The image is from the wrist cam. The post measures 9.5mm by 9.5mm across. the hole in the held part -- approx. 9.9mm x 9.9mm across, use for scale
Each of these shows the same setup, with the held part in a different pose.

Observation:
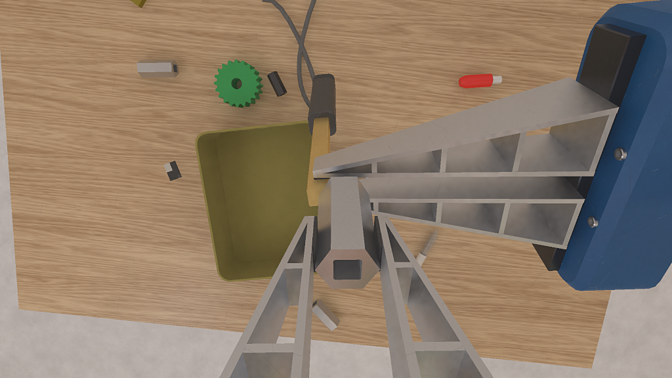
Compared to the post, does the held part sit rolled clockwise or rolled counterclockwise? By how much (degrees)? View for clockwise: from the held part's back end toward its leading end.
5 deg clockwise
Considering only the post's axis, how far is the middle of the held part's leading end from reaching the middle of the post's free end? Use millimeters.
0.2 mm

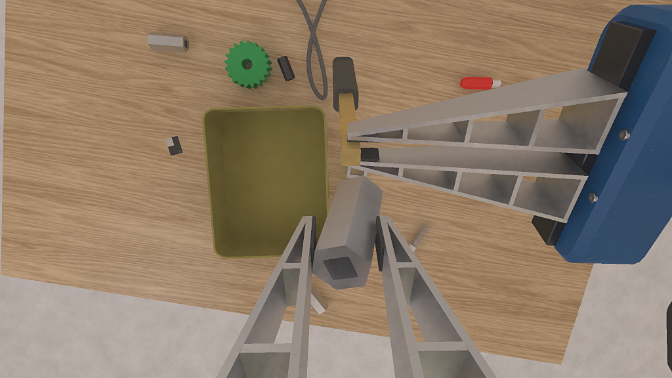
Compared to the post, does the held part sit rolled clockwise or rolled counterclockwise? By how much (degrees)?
22 deg counterclockwise
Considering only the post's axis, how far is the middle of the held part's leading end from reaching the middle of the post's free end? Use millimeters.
22.7 mm

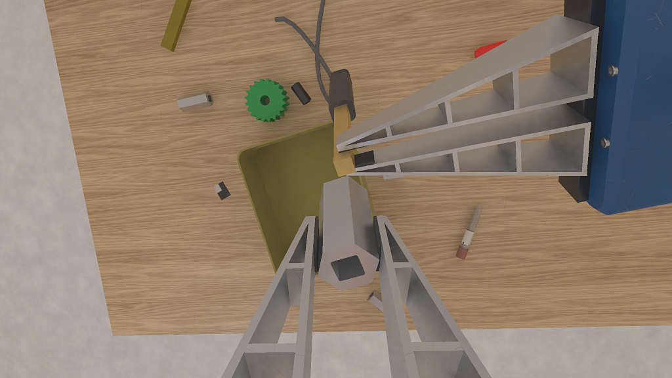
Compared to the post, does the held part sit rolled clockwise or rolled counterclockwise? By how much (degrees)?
2 deg counterclockwise
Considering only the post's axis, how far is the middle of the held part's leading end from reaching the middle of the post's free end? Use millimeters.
27.1 mm

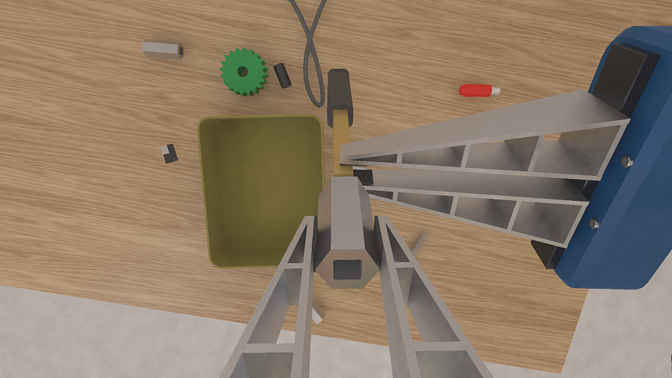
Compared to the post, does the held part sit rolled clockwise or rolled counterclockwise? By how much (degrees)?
0 deg
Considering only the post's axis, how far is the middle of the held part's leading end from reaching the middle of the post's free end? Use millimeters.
10.2 mm

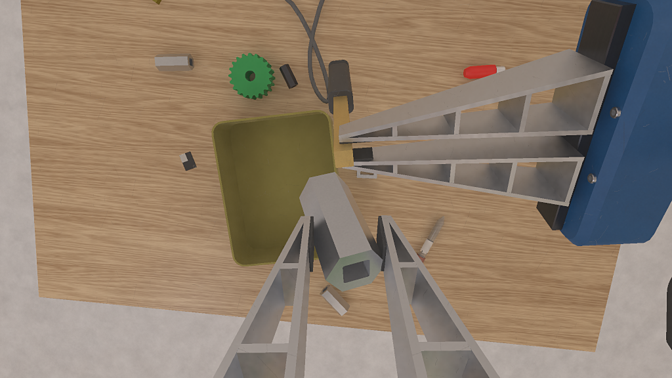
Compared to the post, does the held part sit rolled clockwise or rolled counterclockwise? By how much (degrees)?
2 deg clockwise
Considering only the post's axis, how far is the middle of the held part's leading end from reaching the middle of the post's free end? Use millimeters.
26.5 mm

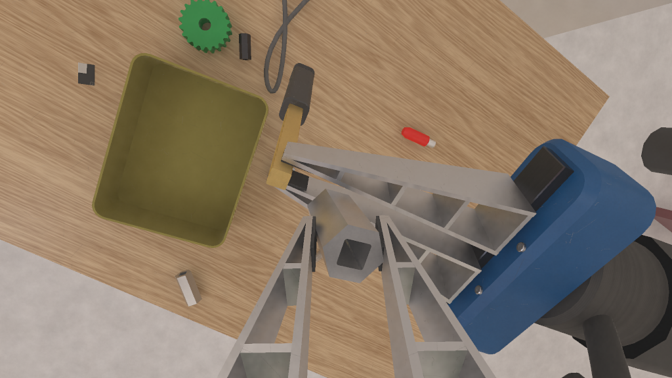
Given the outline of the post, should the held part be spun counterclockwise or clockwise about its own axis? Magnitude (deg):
3 deg clockwise
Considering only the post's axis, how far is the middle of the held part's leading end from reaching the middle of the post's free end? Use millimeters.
8.8 mm

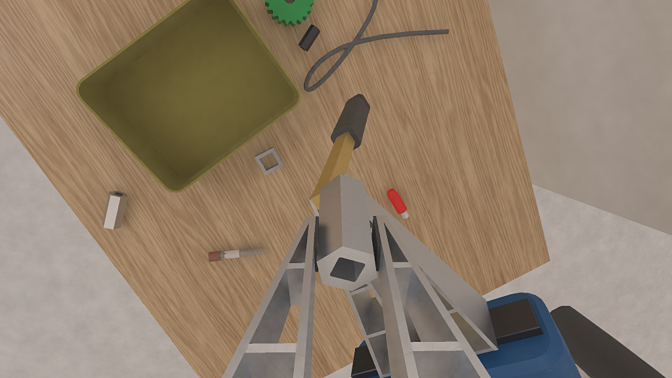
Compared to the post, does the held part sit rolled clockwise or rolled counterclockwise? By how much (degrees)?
35 deg counterclockwise
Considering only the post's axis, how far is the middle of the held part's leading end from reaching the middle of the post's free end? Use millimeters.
3.1 mm

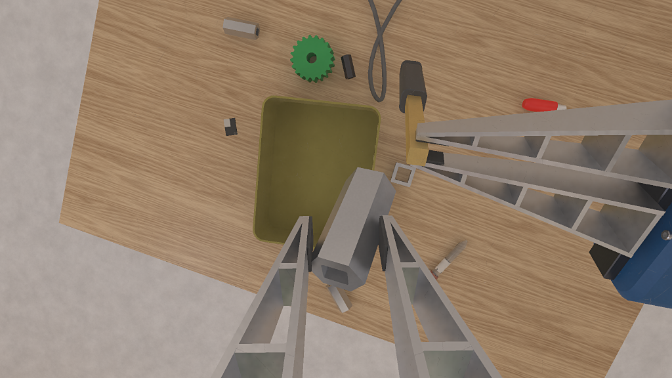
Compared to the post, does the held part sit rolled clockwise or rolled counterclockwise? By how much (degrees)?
4 deg counterclockwise
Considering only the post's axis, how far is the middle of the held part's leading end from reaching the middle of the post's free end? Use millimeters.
30.0 mm
